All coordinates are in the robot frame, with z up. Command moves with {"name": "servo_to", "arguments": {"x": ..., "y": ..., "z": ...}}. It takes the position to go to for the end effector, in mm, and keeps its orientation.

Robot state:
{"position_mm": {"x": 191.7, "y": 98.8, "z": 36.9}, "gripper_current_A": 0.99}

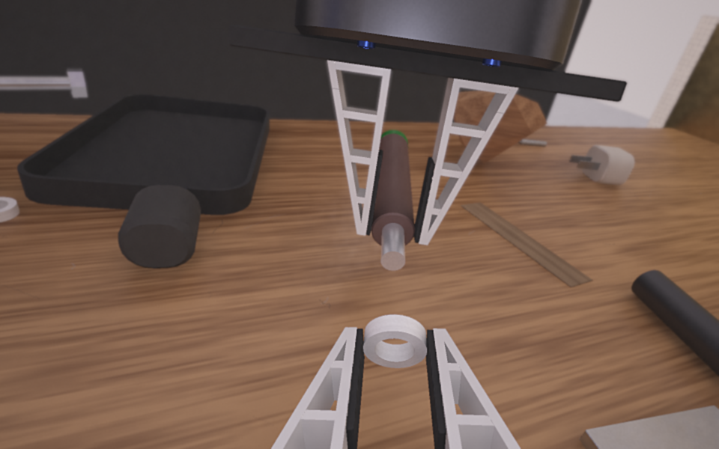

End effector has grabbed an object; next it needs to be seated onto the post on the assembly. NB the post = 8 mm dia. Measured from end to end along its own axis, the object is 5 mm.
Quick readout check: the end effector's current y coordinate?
98.8
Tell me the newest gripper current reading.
0.99 A
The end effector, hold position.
{"name": "servo_to", "arguments": {"x": 191.7, "y": 98.8, "z": 36.9}}
